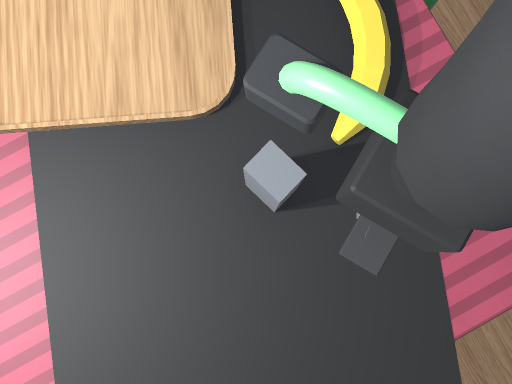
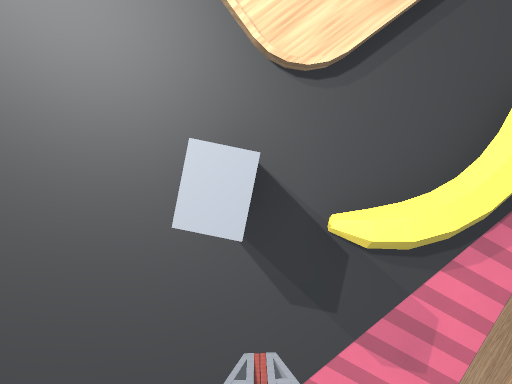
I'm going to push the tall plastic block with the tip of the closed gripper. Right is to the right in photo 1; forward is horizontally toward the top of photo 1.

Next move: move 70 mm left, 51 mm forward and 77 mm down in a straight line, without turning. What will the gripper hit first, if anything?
The tall plastic block
